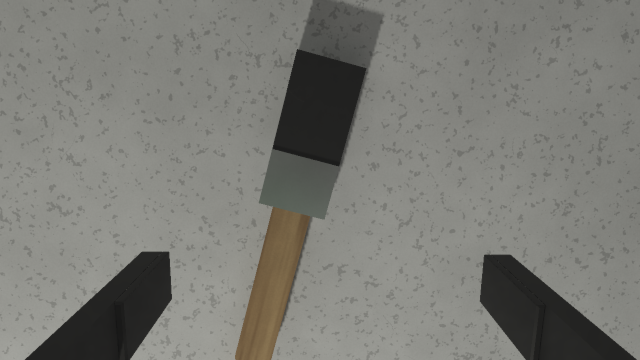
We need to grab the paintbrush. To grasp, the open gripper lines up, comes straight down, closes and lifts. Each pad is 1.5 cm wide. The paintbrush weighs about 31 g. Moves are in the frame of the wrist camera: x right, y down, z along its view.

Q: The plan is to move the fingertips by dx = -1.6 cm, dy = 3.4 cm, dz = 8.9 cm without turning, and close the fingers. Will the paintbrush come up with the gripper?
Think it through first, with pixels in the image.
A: Open fingertips: (198, 305) and (385, 306)
Their height above the table: 0.5 cm
Way in: clear.
The fingers overlap it by 0.7 cm from their tips.
Width at the pads: 1.9 cm
Once gripped, the pads press on it head-on.
Weight: about 31 g
Center of mass: (293, 205), 5.4 cm horizontally from the middle of where it's gripped
The pads can hold that.
Answer: Yes.
